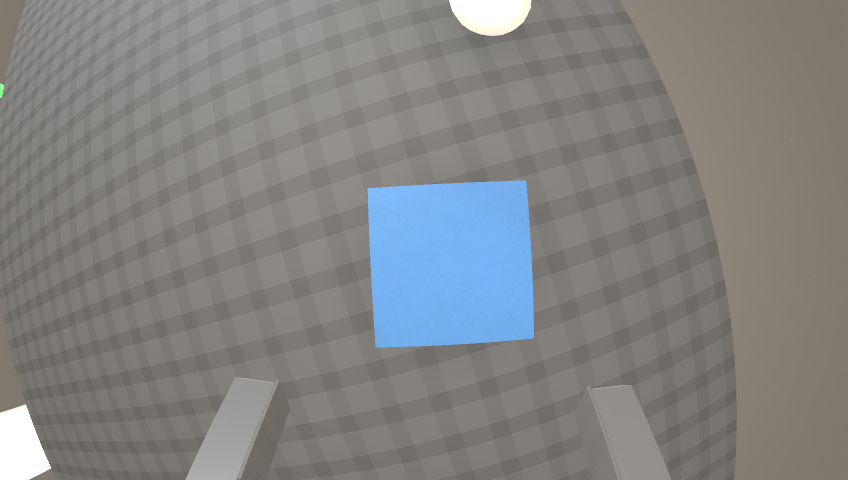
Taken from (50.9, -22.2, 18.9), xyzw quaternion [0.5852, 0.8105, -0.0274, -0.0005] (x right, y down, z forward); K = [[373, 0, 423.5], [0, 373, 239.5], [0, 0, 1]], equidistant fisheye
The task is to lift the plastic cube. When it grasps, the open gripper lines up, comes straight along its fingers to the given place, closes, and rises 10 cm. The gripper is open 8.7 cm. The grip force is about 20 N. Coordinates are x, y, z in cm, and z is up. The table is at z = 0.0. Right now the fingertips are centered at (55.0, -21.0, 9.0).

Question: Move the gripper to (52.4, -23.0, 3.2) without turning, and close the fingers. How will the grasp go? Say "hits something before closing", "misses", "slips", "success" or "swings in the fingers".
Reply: hits something before closing

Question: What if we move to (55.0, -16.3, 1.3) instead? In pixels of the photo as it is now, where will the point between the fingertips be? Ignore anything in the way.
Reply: (524, 371)

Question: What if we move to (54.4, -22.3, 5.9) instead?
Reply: (403, 347)
